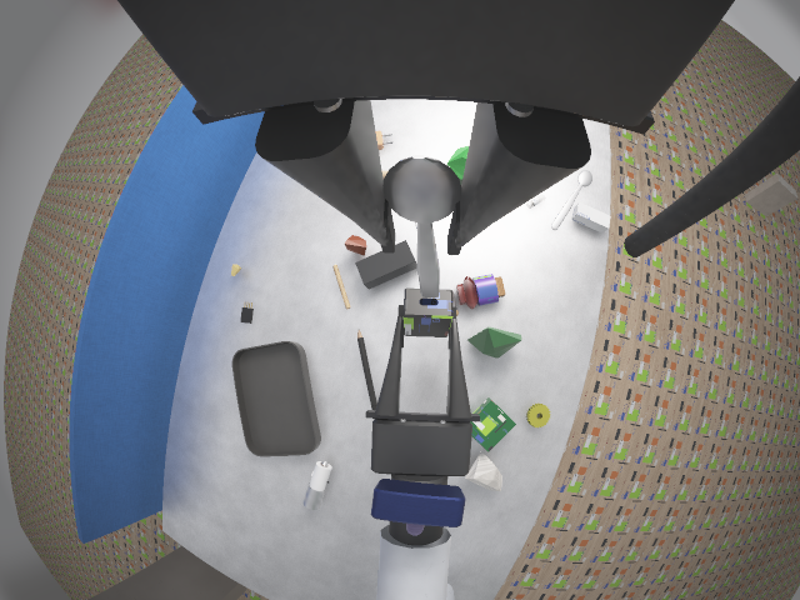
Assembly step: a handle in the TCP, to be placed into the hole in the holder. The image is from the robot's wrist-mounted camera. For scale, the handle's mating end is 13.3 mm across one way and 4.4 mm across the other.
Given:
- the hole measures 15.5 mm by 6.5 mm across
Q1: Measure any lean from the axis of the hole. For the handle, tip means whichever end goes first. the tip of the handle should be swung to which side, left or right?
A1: left
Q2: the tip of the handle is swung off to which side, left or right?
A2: right
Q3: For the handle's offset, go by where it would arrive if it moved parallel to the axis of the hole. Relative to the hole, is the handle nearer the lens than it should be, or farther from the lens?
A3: Nearer
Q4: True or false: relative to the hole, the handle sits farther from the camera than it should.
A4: False
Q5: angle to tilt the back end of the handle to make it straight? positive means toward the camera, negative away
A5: -13°
